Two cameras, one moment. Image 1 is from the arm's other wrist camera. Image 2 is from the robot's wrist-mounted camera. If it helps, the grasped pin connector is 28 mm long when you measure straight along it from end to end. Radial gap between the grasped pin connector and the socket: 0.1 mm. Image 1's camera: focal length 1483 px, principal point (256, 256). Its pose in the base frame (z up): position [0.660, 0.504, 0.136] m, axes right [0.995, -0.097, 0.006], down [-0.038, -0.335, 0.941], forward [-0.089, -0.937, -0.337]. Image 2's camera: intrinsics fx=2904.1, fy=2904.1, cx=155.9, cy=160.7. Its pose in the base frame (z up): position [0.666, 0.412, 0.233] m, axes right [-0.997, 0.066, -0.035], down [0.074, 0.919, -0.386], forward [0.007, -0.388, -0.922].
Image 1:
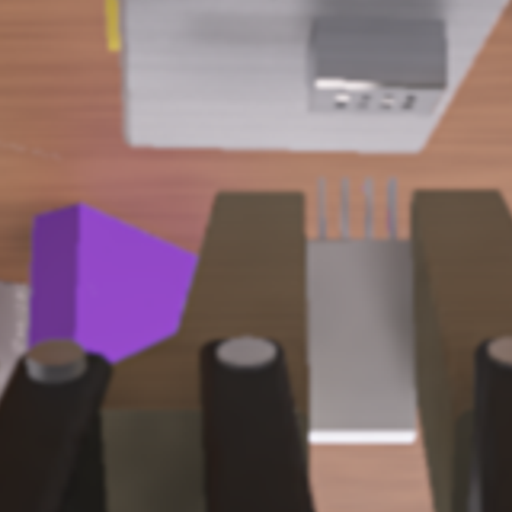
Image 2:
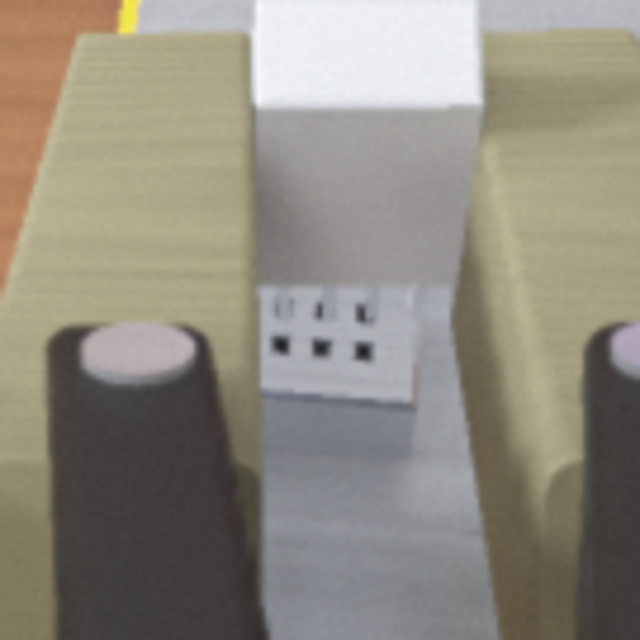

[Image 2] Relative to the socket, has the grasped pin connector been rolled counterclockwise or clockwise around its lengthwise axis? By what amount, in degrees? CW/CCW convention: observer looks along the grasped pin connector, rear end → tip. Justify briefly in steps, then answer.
Across its tip, its midline runs from (277, 295) to (421, 295)
Matched to the socket, that would run from (277, 289) to (421, 301)
So it's rolled about 6° counterclockwise
Answer: Counterclockwise, 6 degrees
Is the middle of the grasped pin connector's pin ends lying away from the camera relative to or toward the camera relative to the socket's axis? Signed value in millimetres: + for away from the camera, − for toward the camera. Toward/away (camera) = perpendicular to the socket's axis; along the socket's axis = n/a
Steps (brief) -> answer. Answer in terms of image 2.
Image 2: tip at (349, 295), socket at (302, 327)
Image 1: tip at (356, 182), socket at (375, 101)
Let g be the gap along the axis, d the offset away from image 2's camera, and s the offset to the right in image 2
s ≈ 2.7 mm
In image 2 it looks 2.0 mm out along the axis: 0.43 g + 0.9 d - 0.02 s = 2.0
In image 1 it looks 8.7 mm out along the axis: 0.94 g + 0.34 d - 0.05 s = 8.7
Solving: g = 10.4 mm, d = -2.7 mm
Answer: -2.7
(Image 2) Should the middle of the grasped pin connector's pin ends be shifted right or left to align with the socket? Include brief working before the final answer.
Tip at (349, 295), socket at (302, 327)
Gap along the axis ≈ 10.3 mm
Pushed straight in, it lands at (343, 368)
Its miss has a component of 43.3 px right
Scale that way ≈ 16.34 px/mm
Offset = 43.3 / 16.34 = 2.6 mm
Answer: Left
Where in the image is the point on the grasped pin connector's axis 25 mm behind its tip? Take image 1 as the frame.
(360, 411)
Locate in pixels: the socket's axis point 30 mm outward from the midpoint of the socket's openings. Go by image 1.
(381, 365)
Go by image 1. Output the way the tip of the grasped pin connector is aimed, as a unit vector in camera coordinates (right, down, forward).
[0.00, -0.97, 0.24]
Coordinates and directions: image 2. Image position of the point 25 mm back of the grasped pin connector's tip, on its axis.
(366, 79)
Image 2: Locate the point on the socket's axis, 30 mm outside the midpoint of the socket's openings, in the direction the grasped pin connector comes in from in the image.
(314, 83)
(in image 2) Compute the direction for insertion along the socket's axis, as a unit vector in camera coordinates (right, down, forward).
[0.02, 0.48, 0.88]
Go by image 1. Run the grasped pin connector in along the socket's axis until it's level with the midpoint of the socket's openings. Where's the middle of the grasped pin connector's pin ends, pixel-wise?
(355, 93)
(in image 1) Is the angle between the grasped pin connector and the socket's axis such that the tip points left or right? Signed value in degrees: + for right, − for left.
0
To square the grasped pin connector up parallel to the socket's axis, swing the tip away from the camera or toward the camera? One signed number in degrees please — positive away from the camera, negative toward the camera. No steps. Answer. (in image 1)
0
